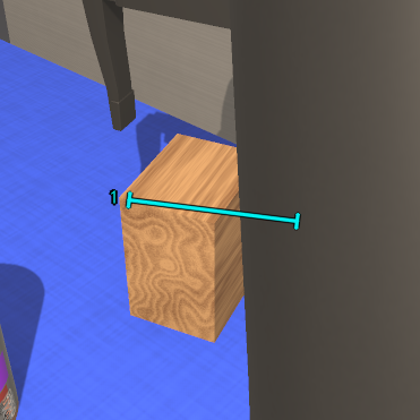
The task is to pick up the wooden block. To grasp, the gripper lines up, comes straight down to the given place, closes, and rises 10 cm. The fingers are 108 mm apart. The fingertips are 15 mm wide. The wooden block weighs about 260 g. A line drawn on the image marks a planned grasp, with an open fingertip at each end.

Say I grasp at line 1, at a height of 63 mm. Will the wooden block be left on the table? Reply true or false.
false
